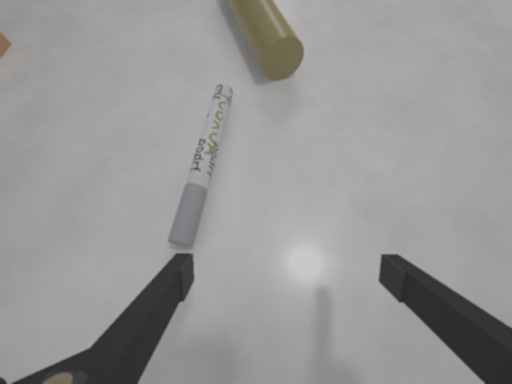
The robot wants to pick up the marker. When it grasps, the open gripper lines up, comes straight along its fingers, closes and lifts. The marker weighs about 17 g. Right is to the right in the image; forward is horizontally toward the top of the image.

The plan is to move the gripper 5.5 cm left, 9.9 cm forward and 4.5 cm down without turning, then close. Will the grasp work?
Yes.

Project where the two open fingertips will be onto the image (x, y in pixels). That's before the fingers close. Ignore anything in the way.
(152, 141) and (250, 142)

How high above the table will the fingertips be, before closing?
1.1 cm
